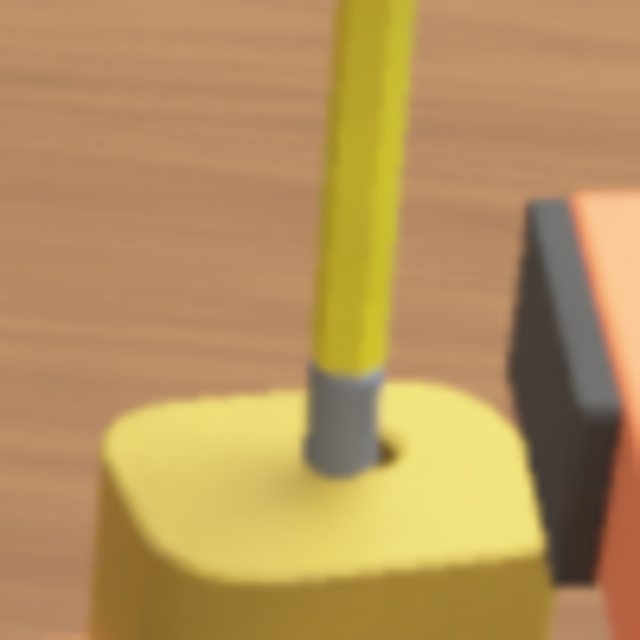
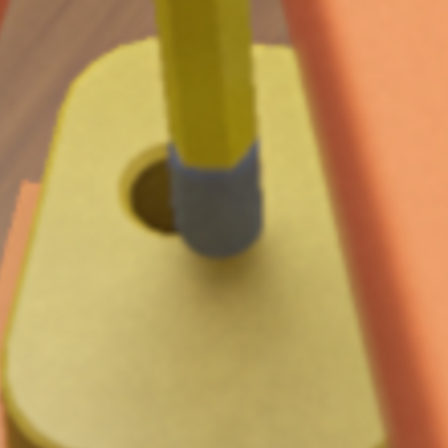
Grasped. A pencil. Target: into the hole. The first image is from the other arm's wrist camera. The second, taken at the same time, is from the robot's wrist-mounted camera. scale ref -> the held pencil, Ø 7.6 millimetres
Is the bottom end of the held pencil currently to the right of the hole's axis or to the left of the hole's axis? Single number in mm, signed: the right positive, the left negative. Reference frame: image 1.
-2
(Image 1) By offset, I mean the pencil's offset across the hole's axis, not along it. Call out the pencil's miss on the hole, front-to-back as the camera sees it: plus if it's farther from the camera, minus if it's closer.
-6 mm
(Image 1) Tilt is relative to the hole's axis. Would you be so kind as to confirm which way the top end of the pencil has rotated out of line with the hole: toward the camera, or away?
Away
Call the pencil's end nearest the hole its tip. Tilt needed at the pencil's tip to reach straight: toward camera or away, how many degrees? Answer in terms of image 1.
Away, 2.9°
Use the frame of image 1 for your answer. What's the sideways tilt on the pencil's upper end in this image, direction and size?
Left, 2.0°
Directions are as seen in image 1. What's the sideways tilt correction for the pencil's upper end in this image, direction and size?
Right, 2.0°
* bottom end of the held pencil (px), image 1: (338, 467)
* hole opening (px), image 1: (358, 444)
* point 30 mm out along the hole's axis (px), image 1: (390, 180)
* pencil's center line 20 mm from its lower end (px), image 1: (352, 286)
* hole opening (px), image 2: (177, 188)
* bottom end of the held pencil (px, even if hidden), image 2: (221, 228)
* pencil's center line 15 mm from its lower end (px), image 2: (211, 111)
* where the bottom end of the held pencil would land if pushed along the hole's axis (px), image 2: (221, 230)
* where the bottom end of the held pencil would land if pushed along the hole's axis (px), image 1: (337, 470)
